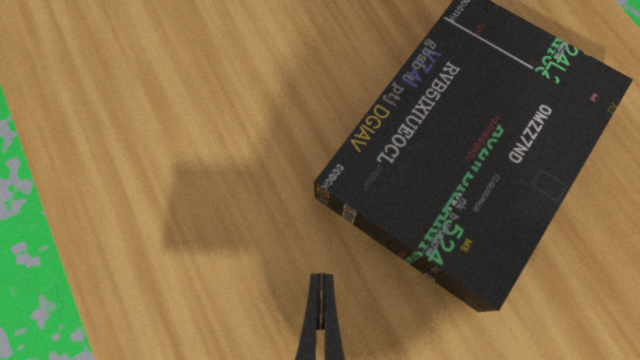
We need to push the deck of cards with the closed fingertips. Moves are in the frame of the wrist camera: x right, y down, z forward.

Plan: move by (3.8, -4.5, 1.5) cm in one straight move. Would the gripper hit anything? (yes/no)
yes

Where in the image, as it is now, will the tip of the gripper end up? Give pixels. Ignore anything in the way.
(433, 136)

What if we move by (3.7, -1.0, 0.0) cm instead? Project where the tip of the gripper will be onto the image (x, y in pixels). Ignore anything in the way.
(441, 246)

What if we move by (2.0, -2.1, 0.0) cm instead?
(386, 209)
